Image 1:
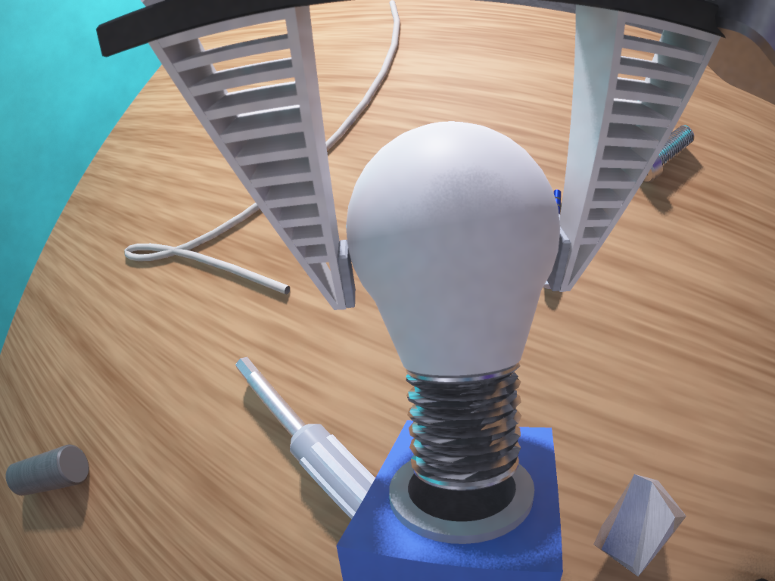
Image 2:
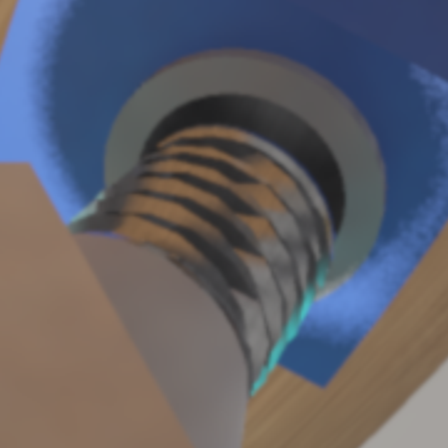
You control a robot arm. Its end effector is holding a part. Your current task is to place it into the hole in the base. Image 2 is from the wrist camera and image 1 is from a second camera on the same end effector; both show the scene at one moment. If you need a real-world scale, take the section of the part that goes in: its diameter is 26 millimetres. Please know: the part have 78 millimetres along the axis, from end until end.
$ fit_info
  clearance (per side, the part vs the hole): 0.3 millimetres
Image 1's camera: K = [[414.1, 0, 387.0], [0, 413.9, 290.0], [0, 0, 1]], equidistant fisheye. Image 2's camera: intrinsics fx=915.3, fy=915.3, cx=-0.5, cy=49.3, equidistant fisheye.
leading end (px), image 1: (465, 466)
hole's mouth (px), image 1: (462, 485)
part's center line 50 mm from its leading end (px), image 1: (454, 250)
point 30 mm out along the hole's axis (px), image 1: (464, 376)
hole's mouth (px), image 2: (238, 193)
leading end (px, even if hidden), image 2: (234, 221)
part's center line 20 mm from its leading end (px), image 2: (152, 317)
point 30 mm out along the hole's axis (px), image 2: (158, 342)
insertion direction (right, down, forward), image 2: [0.47, -0.35, 0.81]
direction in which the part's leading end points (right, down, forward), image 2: [0.59, -0.34, 0.73]
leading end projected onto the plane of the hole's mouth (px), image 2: (248, 192)
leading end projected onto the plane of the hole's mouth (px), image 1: (464, 488)
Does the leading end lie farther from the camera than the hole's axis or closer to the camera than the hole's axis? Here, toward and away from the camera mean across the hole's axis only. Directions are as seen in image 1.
closer
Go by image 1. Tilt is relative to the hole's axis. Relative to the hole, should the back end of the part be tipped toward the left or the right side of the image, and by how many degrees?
Toward the right side, 3 degrees
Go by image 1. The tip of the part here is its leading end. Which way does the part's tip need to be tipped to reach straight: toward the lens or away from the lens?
Away from the lens, by 8°.
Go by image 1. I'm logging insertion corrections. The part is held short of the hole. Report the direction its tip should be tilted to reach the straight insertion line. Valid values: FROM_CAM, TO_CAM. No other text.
FROM_CAM
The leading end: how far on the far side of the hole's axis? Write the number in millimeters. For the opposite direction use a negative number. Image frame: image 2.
-1
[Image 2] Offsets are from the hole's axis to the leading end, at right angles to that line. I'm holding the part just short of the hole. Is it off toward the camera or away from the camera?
It's off toward the camera.
